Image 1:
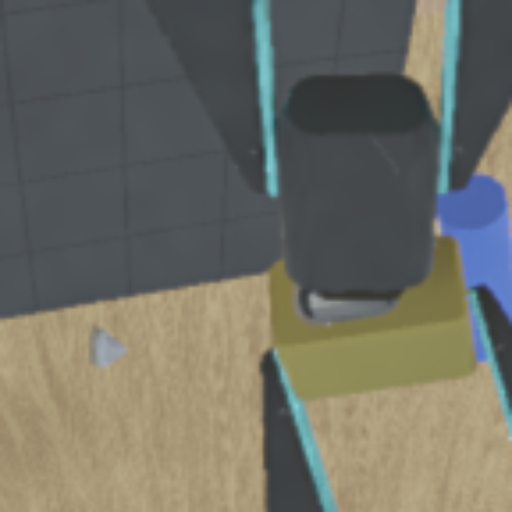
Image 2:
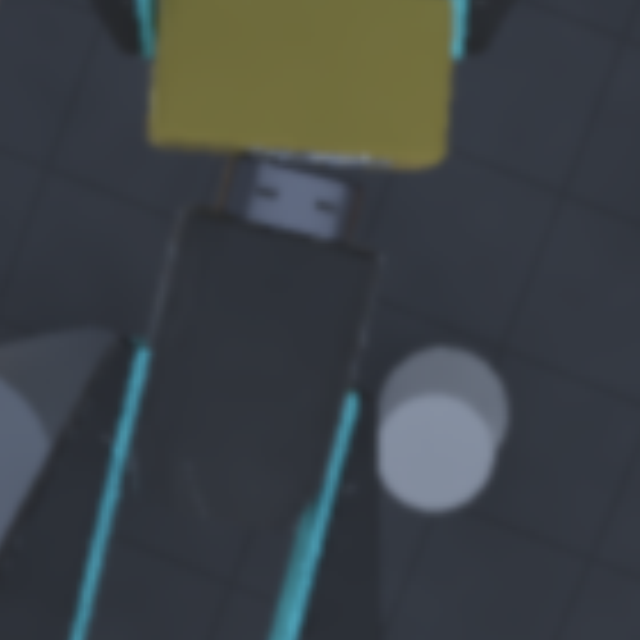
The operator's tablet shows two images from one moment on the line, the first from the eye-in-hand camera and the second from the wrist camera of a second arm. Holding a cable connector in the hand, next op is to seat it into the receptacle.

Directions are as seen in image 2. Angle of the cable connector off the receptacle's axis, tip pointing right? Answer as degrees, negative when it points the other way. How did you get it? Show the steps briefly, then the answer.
Tip at [297, 168]
30 mm back along its center line: [224, 460]
If it were straight, that would be at [272, 472]
The difference has a component of 49.1 px left
At about 10.06 px/mm, that's 49.1 / 10.06 = 4.9 mm
Its back end leans asin(4.9 / 30) = 9° that way, so its tip points right
Final answer: 9
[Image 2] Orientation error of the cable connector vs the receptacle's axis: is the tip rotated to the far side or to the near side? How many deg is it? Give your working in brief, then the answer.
If it were straight, the cable connector would be seen about 87° from end-on
It's seen about 91° from end-on
Its back end leans 91 - 87 = 4° to the far side, so its tip points to the near side
Final answer: 4° to the near side
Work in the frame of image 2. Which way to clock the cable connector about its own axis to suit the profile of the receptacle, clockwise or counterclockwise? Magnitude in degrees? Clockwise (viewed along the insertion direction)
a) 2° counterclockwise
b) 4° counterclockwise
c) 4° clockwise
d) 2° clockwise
b
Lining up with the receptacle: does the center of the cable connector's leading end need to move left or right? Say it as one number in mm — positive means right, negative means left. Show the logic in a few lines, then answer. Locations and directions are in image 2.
Tip at [297, 168], receptacle at [319, 157]
Gap along the axis ≈ 1.2 mm
Pushed straight in, it lands at [298, 155]
Its miss has a component of 21.1 px left
Scale that way ≈ 10.21 px/mm
Offset = 21.1 / 10.21 = 2.1 mm
Final answer: 2.1
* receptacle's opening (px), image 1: [346, 293]
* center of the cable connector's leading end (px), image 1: [358, 282]
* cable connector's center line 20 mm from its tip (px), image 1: [358, 187]
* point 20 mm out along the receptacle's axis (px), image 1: [322, 214]
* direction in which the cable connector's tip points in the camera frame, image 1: [0.00, 0.59, 0.81]
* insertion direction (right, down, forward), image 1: [0.15, 0.49, 0.86]
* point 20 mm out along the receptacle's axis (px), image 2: [303, 361]
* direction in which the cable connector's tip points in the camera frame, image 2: [0.24, -0.97, -0.09]
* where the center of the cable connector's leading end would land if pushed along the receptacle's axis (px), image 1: [360, 286]
